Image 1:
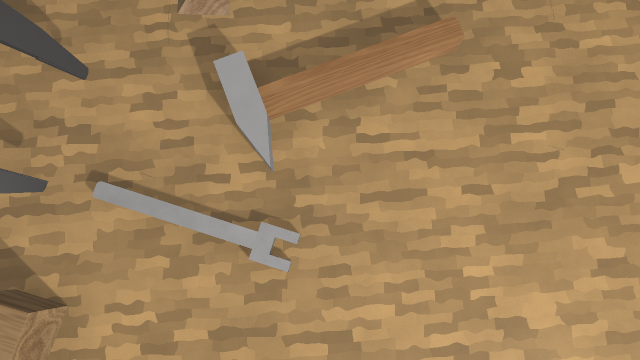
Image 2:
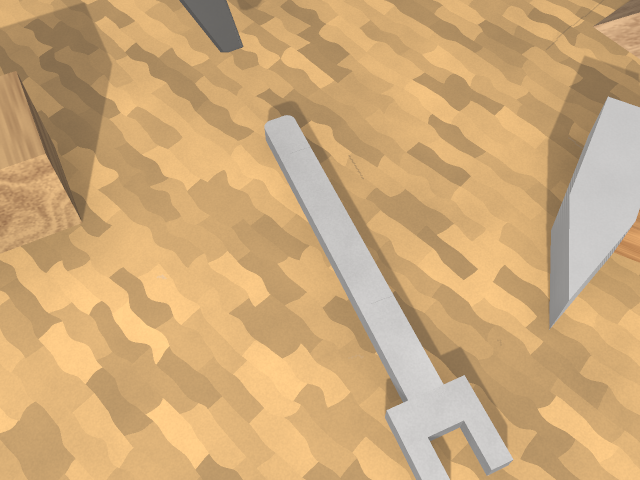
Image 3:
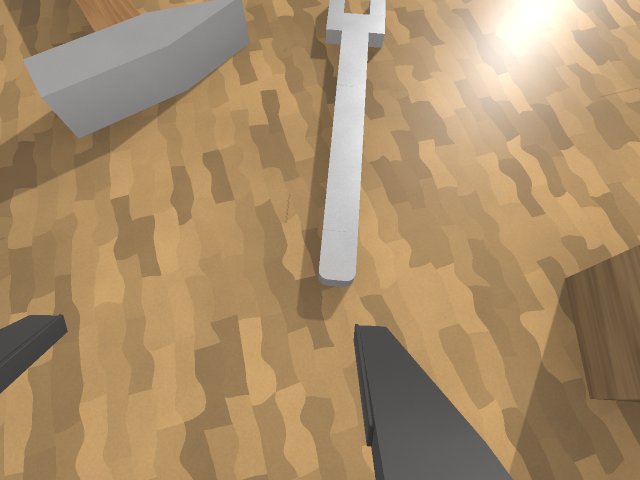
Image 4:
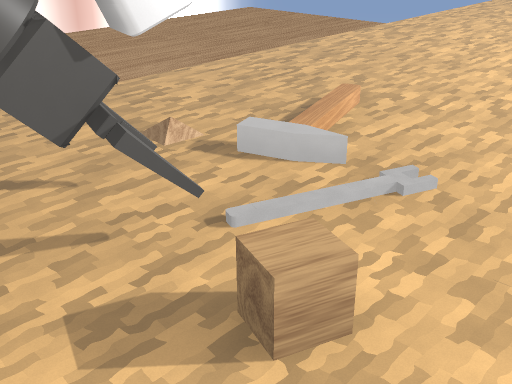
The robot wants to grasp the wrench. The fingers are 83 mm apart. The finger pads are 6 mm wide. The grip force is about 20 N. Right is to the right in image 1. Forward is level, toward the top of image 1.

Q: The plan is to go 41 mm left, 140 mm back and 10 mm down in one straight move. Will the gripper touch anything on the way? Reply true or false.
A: true
